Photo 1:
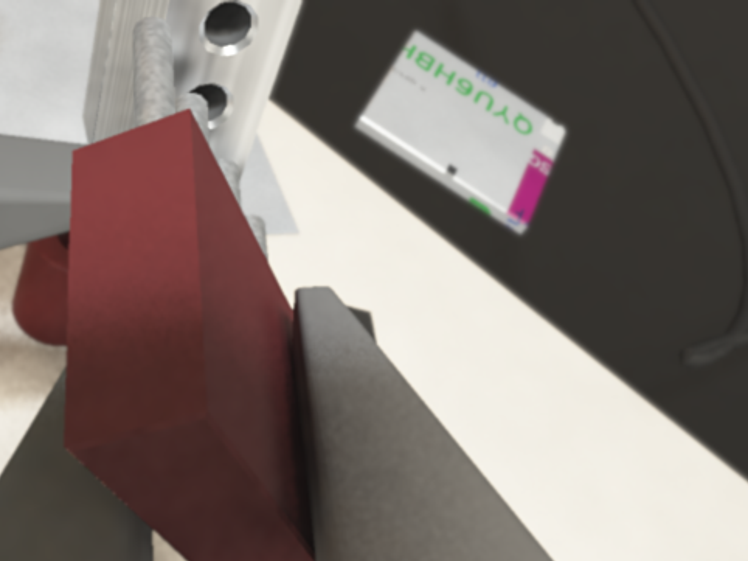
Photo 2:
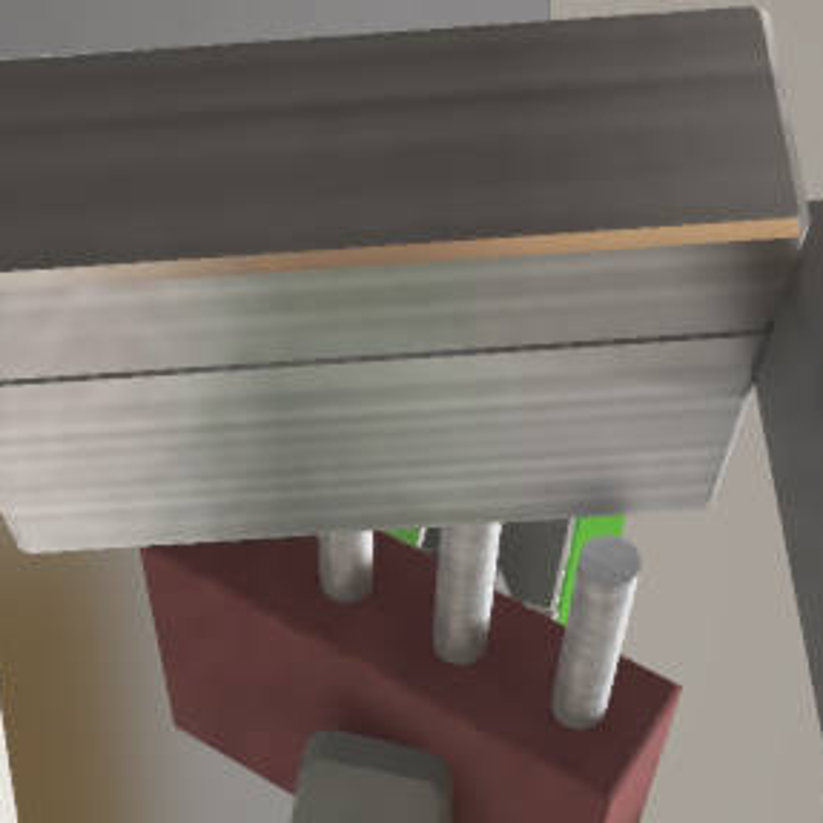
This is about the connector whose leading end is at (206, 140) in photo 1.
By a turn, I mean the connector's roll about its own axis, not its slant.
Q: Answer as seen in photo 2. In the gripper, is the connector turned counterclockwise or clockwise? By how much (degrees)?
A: clockwise, 19°
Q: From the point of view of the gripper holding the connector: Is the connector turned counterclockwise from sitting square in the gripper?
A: yes
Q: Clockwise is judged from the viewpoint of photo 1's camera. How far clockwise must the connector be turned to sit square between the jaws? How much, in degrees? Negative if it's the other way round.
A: 19
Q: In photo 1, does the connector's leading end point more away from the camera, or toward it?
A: away
